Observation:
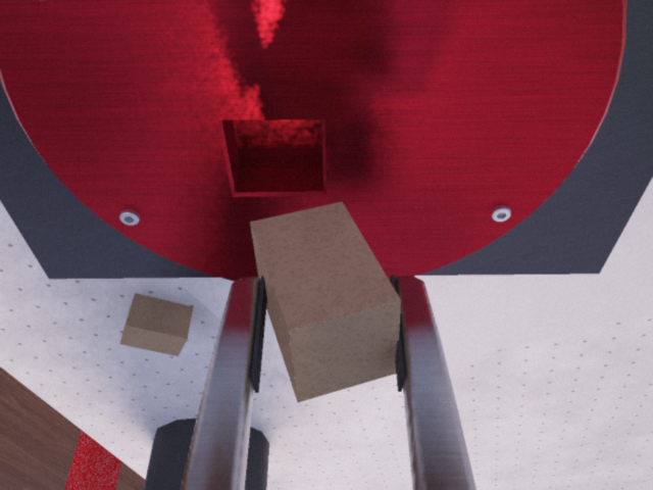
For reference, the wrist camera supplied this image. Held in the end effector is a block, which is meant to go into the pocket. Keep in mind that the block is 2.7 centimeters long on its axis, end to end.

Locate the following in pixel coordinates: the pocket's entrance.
(275, 160)
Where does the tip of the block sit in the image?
(300, 248)
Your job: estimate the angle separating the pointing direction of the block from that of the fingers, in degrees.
20
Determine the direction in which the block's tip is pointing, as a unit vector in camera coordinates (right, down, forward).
[-0.31, -0.58, 0.75]
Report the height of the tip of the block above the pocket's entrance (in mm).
23.0
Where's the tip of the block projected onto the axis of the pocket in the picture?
(268, 242)
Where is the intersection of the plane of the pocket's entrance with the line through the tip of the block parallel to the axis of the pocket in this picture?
(303, 166)
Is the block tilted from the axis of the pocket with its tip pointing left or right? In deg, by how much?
17° left
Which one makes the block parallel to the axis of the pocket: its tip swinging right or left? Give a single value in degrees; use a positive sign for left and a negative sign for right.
-17
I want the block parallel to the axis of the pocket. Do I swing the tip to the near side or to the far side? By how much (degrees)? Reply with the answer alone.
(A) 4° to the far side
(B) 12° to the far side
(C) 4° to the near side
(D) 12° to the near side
D
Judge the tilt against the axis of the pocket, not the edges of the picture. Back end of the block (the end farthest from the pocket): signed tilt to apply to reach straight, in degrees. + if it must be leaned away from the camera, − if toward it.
12°
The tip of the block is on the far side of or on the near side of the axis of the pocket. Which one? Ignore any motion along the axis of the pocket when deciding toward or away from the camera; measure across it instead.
Far side
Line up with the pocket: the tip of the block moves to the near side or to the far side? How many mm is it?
1.1 mm to the near side
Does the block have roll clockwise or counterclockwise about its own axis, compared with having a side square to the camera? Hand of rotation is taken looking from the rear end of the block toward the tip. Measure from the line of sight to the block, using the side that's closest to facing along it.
Clockwise
